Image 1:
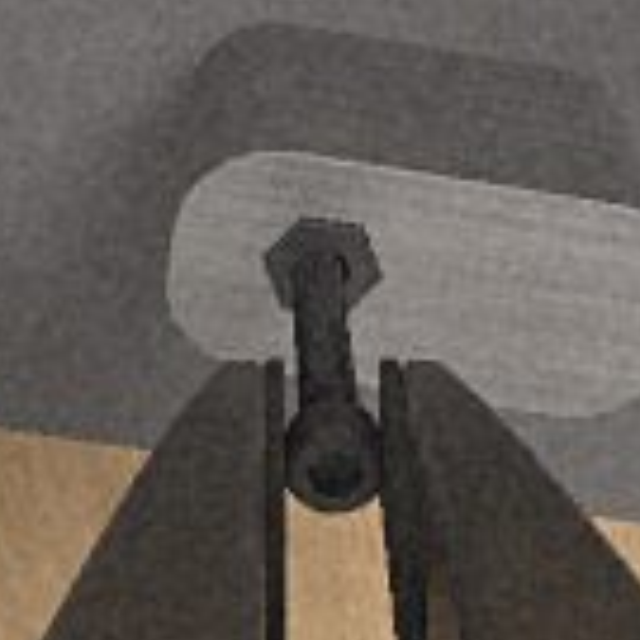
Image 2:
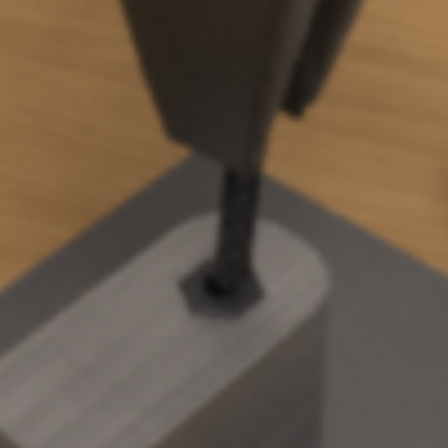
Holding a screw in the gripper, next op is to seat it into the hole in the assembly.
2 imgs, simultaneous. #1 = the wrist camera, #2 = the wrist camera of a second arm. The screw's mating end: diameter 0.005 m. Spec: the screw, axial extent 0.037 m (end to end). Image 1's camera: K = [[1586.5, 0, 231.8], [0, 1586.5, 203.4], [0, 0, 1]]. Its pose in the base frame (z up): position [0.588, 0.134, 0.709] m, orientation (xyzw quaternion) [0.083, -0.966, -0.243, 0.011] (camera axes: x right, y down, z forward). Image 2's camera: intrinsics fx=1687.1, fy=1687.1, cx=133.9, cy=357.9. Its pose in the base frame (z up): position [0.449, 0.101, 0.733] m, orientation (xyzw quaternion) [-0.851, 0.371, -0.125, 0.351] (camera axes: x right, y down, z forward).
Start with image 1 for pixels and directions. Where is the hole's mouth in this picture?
[322, 272]

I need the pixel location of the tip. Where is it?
[315, 269]

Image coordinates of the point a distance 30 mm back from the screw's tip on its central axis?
[331, 429]

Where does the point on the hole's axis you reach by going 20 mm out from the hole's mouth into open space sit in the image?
[329, 389]

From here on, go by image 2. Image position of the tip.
[231, 276]

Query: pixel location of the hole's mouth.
[221, 284]

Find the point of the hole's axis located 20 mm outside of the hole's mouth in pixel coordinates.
[219, 169]

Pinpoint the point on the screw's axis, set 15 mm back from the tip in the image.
[240, 195]

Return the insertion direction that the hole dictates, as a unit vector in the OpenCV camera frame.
[0.05, 0.69, 0.72]

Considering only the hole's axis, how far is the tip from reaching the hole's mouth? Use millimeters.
1.6 mm

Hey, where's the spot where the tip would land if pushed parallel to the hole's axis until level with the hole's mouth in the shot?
[232, 284]

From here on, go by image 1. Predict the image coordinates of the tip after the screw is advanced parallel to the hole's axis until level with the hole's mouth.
[315, 261]

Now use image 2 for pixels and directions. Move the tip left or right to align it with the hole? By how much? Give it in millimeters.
left, 1.4 mm

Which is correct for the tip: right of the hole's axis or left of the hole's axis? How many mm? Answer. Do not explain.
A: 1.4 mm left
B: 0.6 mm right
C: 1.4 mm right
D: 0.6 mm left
C

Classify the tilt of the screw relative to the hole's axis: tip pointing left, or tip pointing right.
left

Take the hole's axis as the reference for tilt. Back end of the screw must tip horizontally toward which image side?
Left

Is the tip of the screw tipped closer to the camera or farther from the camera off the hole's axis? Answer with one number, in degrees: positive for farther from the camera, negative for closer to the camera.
4

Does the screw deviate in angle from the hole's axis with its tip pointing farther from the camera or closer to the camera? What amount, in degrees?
farther, 4°
